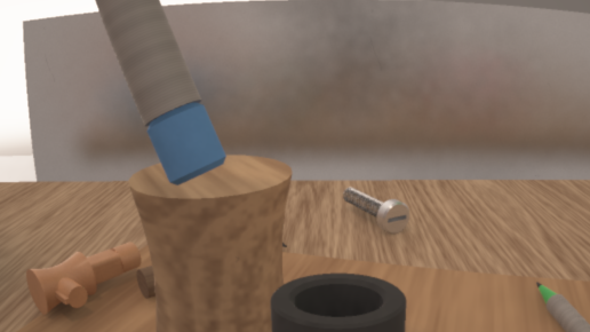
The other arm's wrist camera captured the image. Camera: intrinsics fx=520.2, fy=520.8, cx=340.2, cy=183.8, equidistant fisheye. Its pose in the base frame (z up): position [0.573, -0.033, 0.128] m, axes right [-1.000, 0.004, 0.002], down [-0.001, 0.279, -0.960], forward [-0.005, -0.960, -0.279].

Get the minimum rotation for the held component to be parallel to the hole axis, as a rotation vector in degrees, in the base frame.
[-2, -23, -2]
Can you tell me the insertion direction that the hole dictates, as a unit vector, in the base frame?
[0.00, 0.09, -1.00]
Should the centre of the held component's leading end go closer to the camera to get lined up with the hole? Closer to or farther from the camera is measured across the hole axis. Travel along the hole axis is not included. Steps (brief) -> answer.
Leading end at [200, 174], hole at [338, 295]
Gap along the axis ≈ 13.0 mm
Pushed straight in, it lands at [204, 248]
Its miss has a component of 52.2 px farther from the camera
Scale that way ≈ 2.23 px/mm
Offset = 52.2 / 2.23 = 23.4 mm
Answer: Yes
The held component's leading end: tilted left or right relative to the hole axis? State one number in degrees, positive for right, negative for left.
23
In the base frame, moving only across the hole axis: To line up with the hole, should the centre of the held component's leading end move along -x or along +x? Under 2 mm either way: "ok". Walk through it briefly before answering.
Move right ≈ 19.9 mm, along [-0.99, -0.15, -0.01]
Move farther from the camera ≈ -23.3 mm, along [0.15, -0.98, -0.09]
x: 19.9 × -0.99 + -23.3 × 0.15 = -23.2 mm
Answer: -x
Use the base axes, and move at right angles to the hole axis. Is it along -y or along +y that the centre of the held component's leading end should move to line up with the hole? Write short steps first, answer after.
Move right ≈ 19.9 mm, along [-0.99, -0.15, -0.01]
Move farther from the camera ≈ -23.3 mm, along [0.15, -0.98, -0.09]
y: 19.9 × -0.15 + -23.3 × -0.98 = 19.8 mm
Answer: +y
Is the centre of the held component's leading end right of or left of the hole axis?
Left
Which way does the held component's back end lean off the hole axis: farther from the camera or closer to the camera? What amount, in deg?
Farther, 6 degrees
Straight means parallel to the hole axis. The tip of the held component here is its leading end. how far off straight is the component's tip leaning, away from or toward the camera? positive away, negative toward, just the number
-6°
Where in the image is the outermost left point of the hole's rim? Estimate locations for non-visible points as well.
[293, 298]
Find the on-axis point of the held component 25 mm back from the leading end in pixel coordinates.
[143, 41]
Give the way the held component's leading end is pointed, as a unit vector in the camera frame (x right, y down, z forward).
[0.40, 0.91, 0.14]
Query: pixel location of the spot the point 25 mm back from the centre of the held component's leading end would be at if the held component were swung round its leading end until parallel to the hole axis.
[197, 25]
